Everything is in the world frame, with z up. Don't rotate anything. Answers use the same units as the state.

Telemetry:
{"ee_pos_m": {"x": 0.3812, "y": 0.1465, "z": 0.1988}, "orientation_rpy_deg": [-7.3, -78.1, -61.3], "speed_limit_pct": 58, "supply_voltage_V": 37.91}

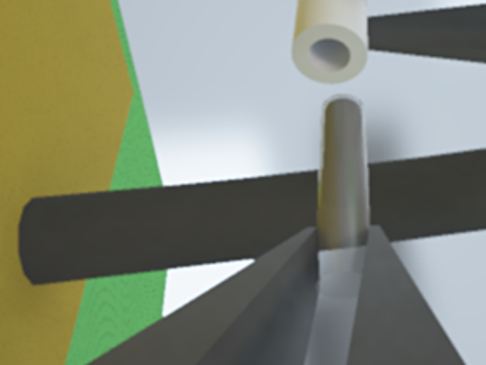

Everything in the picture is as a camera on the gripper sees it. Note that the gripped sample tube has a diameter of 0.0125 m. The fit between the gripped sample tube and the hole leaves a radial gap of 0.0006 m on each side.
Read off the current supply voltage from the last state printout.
37.91 V
